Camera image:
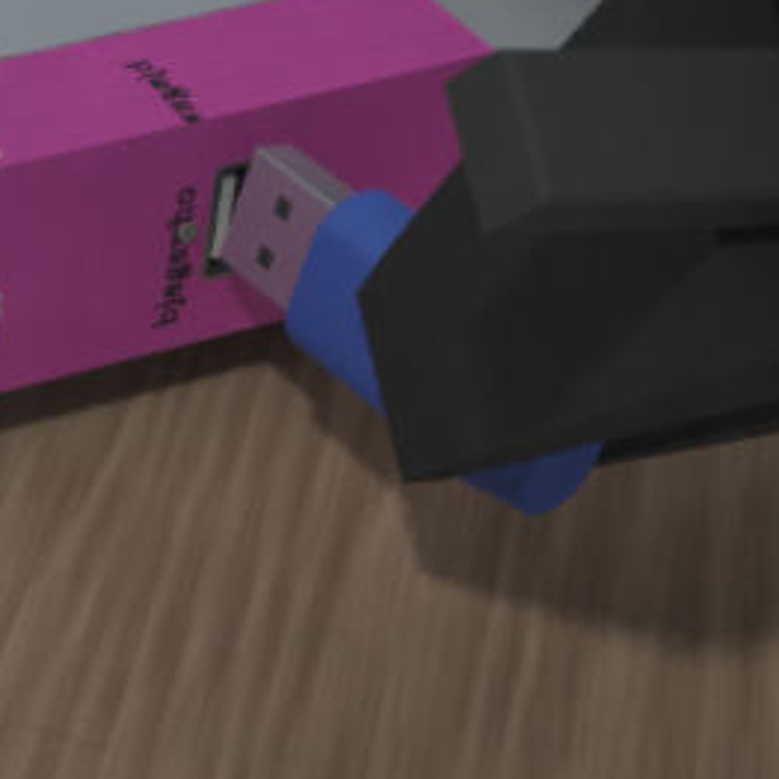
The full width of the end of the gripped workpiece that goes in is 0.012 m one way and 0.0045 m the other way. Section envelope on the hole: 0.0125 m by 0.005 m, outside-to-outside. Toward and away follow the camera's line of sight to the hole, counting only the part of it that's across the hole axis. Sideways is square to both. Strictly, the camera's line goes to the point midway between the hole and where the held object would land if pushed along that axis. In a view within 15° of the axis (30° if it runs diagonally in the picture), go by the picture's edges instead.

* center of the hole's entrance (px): (236, 219)
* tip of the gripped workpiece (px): (252, 200)
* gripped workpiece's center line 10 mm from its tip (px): (322, 254)
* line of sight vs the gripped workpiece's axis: 53.0°
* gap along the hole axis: 2 mm
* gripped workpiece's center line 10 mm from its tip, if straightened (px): (309, 259)
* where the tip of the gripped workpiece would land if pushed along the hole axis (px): (239, 186)

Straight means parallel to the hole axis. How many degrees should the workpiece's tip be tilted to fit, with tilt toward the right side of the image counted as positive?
6.4°

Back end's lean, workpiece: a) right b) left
a

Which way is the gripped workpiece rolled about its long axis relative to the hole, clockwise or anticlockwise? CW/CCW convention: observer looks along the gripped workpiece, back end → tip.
clockwise

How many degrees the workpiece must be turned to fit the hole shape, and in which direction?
13.3° counterclockwise

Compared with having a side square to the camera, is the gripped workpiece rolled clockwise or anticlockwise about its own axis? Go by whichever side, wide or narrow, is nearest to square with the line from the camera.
anticlockwise

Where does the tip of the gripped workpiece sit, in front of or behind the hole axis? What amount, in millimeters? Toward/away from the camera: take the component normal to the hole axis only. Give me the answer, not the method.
in front, 3 mm

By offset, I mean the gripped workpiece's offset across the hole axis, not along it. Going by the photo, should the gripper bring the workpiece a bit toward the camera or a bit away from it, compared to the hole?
A bit away from the camera, 3 mm.
